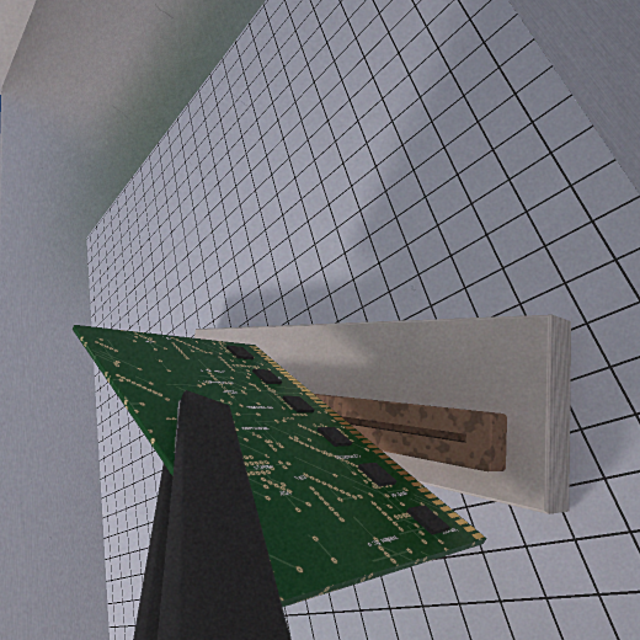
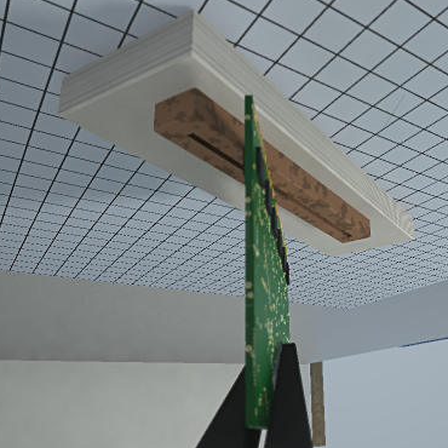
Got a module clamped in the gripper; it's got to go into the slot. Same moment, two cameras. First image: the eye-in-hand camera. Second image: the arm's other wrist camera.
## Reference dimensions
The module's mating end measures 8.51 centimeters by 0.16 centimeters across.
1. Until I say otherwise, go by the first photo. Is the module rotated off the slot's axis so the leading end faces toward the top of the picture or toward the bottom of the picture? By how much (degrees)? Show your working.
Leading end at (344, 422)
50 mm back along its center line: (199, 424)
If it were straight, that would be at (195, 413)
The difference has a component of 9.9 px toward the bottom of the picture
At about 4.67 px/mm, that's 9.9 / 4.67 = 2.1 mm
Its back end leans asin(2.1 / 50) = 2° that way, so its leading end points toward the top of the picture
=> 2 deg up
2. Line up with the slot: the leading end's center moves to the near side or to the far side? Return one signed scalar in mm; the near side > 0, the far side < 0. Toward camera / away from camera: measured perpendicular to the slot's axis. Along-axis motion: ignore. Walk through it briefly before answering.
The first photo: leading end at (344, 422), slot at (321, 416)
The second photo: leading end at (271, 192), slot at (289, 197)
Let g be the gap along the axis, d the offset away from the first photo's camera, and s the offset downward in the first photo
s ≈ 1.2 mm
In the first photo it looks -6.2 mm out along the axis: 0.66 g + 0.75 d = -6.2
In the second photo it looks -1.6 mm out along the axis: 0.91 g + 0.33 d - 0.25 s = -1.6
Solving: g = 2.3 mm, d = -10.3 mm
=> -10.3
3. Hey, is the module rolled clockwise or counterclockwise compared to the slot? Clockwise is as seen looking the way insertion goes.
Clockwise
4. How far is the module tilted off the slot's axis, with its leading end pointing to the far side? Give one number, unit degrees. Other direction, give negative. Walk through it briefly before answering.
If it were straight, the module would be seen about 39° from end-on
It's seen about 37° from end-on
Its back end leans 39 - 37 = 2° to the near side, so its leading end points to the far side
=> 2
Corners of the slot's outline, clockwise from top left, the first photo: (233, 400), (458, 433), (458, 441), (233, 406)
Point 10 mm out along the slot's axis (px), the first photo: (297, 415)
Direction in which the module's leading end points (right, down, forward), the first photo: [0.79, 0.12, 0.60]
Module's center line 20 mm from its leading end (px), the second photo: (273, 257)
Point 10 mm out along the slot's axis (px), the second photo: (290, 228)
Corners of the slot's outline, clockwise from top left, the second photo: (191, 138), (198, 136), (351, 234), (346, 236)
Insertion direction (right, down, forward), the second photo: [-0.05, -0.95, 0.29]
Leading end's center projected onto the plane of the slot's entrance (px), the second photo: (271, 184)
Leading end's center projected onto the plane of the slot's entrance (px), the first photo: (350, 422)
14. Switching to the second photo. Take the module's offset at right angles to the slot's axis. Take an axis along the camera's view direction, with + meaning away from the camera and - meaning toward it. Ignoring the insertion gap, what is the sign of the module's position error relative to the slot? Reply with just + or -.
-
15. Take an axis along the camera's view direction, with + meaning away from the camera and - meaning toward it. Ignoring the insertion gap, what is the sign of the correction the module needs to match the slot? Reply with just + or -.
+
